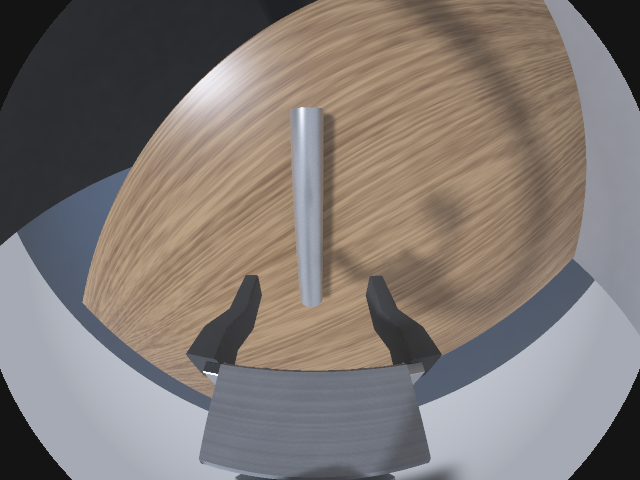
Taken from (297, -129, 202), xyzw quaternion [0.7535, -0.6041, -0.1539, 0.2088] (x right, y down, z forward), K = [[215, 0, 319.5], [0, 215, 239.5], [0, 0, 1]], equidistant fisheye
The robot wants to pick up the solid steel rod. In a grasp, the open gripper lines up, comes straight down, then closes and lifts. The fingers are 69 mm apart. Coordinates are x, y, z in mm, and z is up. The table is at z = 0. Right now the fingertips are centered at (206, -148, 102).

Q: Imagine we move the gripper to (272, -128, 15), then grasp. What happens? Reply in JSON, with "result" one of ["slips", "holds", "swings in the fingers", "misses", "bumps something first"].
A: {"result": "swings in the fingers"}
